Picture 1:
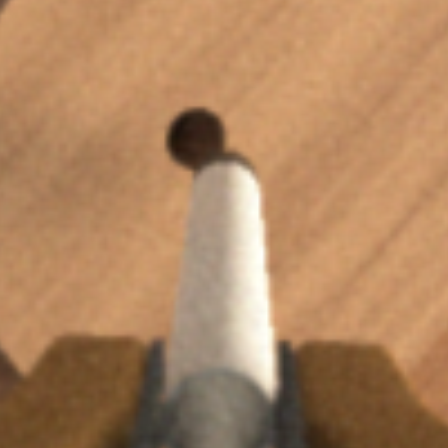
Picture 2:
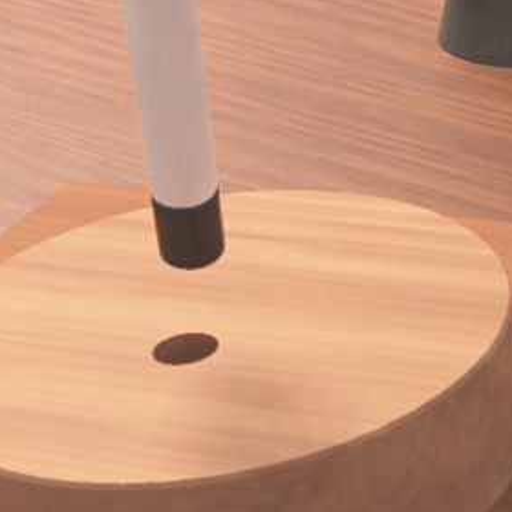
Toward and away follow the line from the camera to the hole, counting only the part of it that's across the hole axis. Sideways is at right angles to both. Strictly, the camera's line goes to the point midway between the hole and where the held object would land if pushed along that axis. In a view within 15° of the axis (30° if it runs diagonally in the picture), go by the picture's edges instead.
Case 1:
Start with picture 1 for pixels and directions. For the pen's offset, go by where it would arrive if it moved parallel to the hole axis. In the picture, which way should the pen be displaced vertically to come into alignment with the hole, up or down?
Up
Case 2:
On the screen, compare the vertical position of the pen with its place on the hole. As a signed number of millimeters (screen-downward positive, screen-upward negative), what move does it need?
-3.6 mm
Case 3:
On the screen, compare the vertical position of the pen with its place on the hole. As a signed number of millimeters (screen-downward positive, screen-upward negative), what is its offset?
+3.6 mm
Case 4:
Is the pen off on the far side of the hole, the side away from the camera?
Yes
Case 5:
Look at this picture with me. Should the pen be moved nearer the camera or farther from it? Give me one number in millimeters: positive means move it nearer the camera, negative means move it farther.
+2.1 mm
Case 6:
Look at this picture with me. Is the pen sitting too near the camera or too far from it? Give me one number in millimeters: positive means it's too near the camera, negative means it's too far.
-2.1 mm
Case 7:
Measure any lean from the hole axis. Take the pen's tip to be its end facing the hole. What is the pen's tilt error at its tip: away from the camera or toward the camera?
The tip is off by 16° away from the camera.
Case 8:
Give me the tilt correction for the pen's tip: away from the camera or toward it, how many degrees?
Toward the camera, 16°
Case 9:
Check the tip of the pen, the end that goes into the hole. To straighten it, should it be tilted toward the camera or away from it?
Toward the camera
